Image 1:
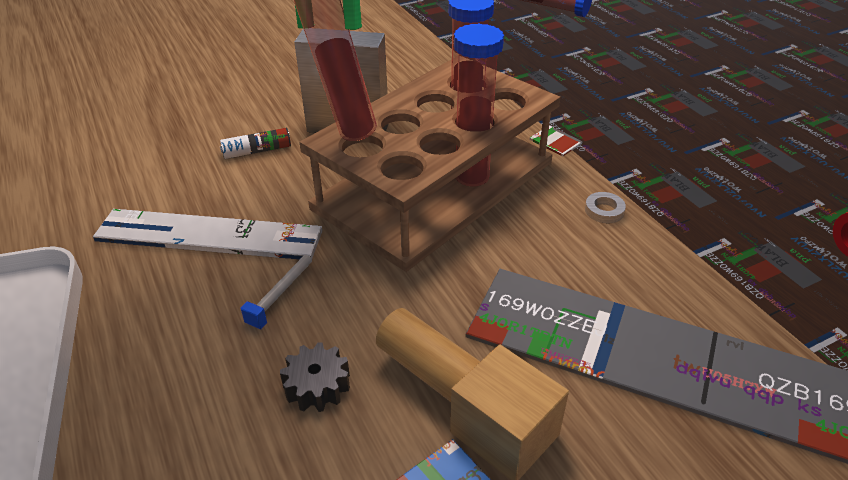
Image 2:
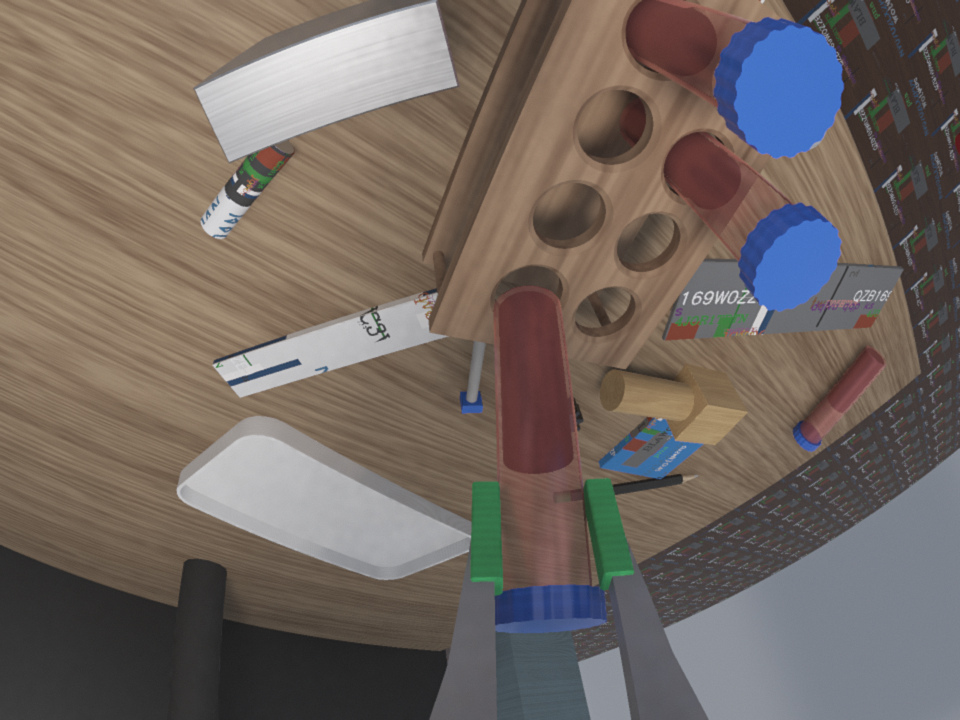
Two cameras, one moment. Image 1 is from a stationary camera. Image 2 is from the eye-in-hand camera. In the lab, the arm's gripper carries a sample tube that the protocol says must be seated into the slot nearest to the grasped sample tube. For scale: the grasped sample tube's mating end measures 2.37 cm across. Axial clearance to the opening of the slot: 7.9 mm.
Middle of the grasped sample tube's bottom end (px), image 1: [358, 130]
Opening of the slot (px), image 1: [362, 143]
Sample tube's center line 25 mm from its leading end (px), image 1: [347, 96]
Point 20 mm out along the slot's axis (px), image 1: [360, 115]
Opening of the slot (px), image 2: [530, 297]
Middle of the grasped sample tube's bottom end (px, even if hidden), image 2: [526, 307]
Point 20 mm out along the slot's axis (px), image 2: [542, 334]
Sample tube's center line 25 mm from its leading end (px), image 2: [531, 364]
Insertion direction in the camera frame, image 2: [-0.14, -0.70, 0.70]
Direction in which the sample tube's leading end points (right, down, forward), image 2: [0.00, -0.80, 0.60]
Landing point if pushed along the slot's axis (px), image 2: [522, 293]
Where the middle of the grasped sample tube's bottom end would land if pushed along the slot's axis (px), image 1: [359, 140]
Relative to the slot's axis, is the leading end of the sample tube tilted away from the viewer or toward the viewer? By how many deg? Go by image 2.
5.3° toward
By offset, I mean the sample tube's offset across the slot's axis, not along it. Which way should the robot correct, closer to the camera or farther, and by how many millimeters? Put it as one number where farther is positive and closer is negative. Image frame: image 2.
+3.0 mm
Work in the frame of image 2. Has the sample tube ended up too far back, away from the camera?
No
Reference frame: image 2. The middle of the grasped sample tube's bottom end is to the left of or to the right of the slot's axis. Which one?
Left
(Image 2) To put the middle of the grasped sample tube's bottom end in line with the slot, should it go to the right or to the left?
Right
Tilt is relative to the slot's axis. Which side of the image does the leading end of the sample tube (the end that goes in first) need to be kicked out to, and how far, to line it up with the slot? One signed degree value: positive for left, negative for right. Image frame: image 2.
9.8°
